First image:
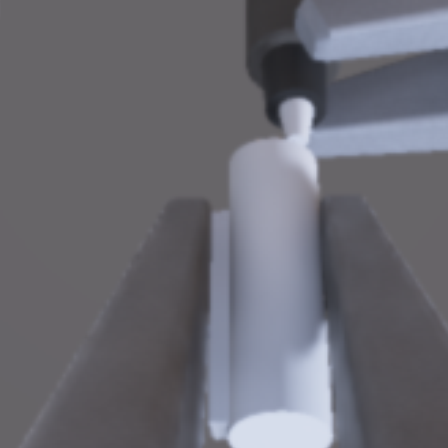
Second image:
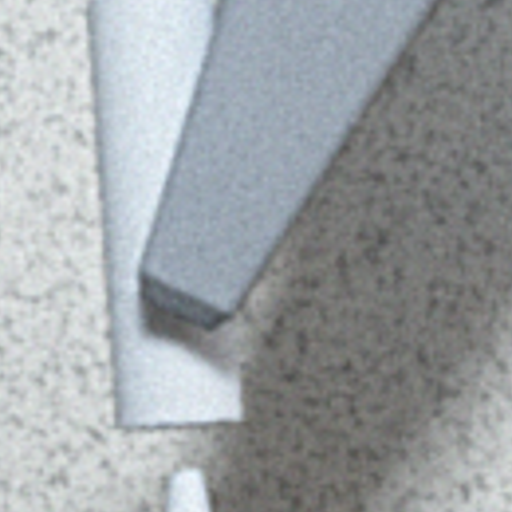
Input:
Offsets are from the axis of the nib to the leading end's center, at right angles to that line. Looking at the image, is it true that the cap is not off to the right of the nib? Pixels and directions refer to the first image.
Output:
Yes
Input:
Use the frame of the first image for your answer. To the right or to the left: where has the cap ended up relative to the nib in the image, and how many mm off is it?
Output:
To the left, 3.7 mm
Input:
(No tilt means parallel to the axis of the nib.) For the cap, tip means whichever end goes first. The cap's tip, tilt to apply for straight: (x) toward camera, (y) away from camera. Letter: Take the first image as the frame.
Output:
y
